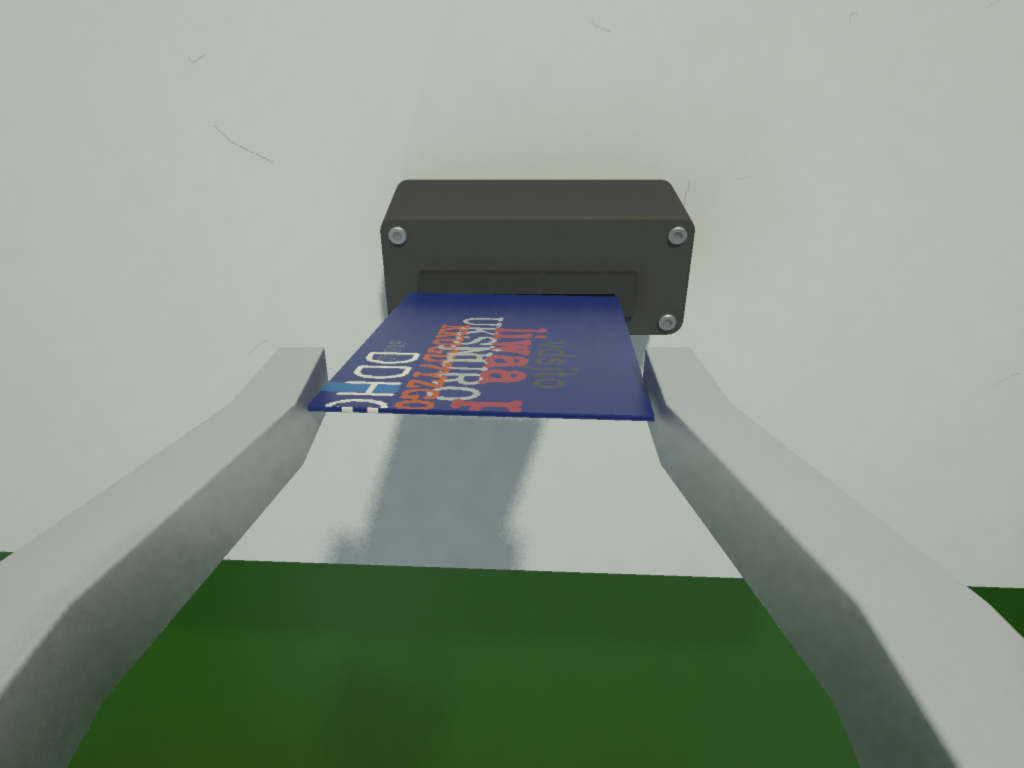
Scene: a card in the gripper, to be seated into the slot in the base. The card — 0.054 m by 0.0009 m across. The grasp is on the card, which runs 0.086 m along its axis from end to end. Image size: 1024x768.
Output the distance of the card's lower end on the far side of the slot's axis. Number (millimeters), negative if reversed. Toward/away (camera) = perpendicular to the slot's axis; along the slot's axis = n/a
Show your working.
Tip at (512, 296), slot at (528, 295)
Gap along the axis ≈ 36.2 mm
Pushed straight in, it lands at (512, 244)
Its miss has a component of 52.1 px closer to the camera
Scale that way ≈ 3.05 px/mm
Offset = 52.1 / 3.05 = 17.1 mm
Answer: -17.1
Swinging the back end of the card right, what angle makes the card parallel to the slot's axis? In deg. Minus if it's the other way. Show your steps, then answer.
Tip at (512, 296)
50 mm back along its center line: (497, 349)
If it were straight, that would be at (513, 401)
The difference has a component of 14.1 px left
At about 4.97 px/mm, that's 14.1 / 4.97 = 2.8 mm
Its back end leans asin(2.8 / 50) = 3° that way, so its tip points right
Answer: +3
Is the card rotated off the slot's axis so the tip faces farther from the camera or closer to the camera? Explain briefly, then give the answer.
If it were straight, the card would be seen about 25° from end-on
It's seen about 13° from end-on
Its back end leans 25 - 13 = 12° closer to the camera, so its tip points farther from the camera
Answer: farther
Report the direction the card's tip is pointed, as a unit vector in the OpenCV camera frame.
[0.06, -0.32, 0.95]
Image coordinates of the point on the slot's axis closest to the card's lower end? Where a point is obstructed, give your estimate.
(530, 353)
